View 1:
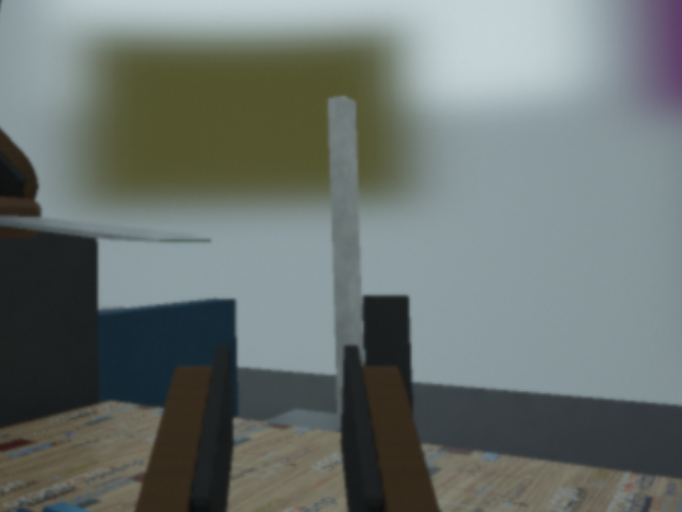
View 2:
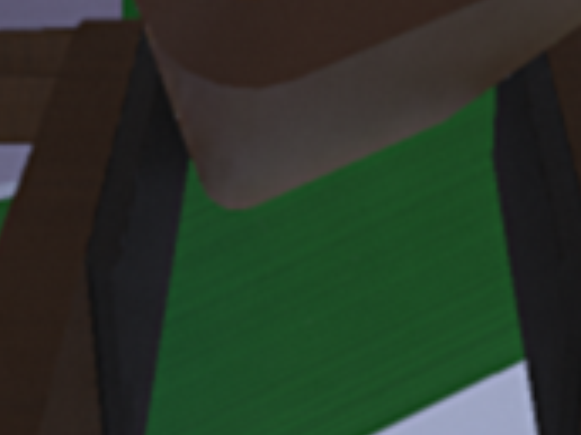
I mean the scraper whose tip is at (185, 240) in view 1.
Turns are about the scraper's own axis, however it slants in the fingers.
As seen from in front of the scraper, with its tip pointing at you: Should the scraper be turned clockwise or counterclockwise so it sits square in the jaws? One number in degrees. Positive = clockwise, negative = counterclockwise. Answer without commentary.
-23

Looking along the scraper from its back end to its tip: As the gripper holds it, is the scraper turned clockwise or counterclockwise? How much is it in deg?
23° counterclockwise
